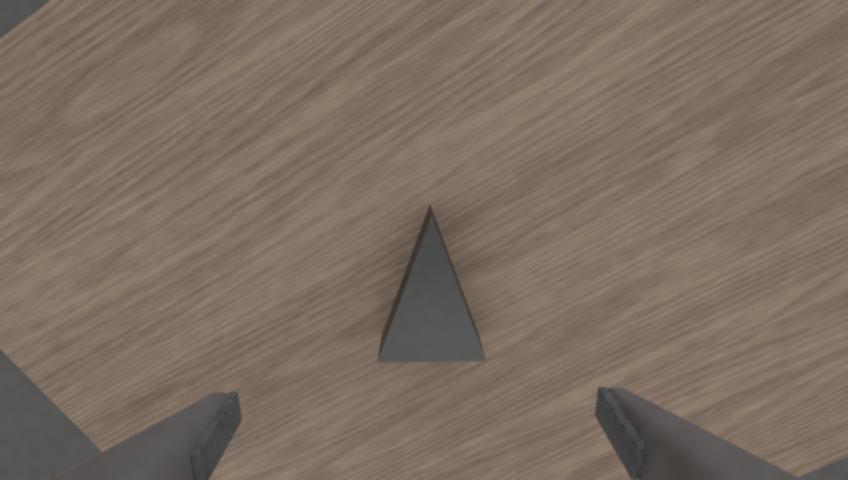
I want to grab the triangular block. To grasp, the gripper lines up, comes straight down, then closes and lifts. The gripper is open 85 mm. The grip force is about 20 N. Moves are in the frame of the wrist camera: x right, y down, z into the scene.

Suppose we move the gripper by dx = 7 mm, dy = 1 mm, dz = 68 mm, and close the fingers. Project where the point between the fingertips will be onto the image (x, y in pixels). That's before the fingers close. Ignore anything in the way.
(439, 341)

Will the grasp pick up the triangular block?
Yes.
